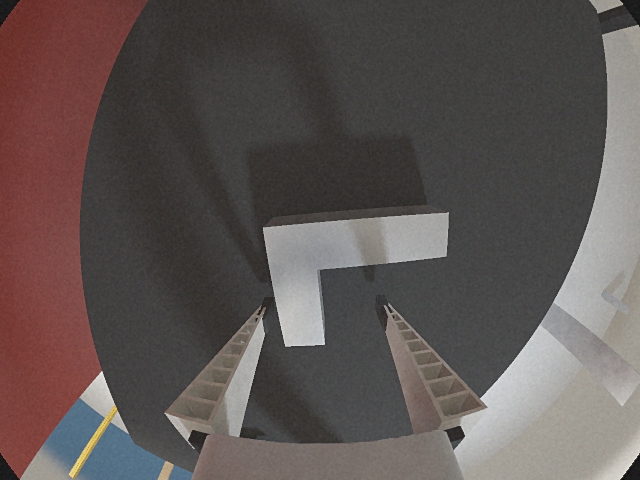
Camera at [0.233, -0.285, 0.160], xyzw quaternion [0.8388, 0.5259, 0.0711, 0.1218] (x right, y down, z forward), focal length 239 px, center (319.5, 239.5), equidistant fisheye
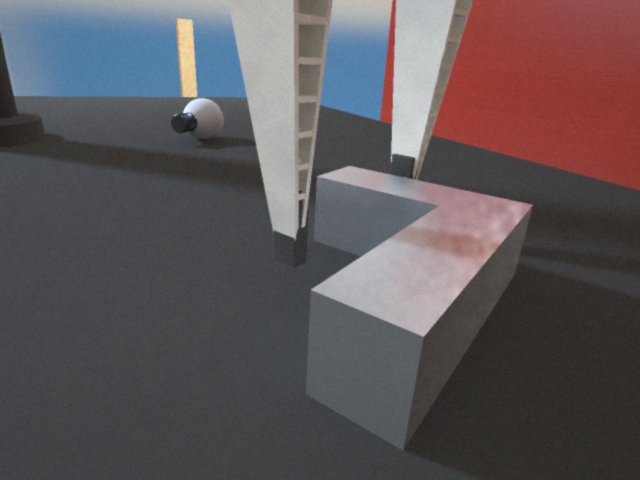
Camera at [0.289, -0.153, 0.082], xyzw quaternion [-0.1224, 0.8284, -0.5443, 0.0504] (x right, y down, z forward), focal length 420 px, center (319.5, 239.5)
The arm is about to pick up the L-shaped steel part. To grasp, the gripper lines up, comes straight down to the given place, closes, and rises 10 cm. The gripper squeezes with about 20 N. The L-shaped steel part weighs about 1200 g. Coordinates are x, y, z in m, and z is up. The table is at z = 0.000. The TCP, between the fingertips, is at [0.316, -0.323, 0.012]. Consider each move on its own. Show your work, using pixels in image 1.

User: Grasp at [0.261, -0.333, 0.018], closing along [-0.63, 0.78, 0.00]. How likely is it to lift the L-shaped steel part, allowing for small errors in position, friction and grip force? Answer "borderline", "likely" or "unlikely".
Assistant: Open fingertips: [254, 292] and [296, 192]
Their height above the table: 0.018 m
Way in: clear.
The fingers overlap it by 0.013 m from their tips.
They meet a corner or a slope.
That's too steep for friction to hold.
Answer: unlikely

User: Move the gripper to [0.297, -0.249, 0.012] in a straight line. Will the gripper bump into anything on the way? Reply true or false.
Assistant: Path of the gripper's tip: [324, 303] to [411, 237]
Height above the table: 0.012 m to 0.012 m
After 0.009 m, a finger hits the L-shaped steel part at [276, 306].
Answer: true
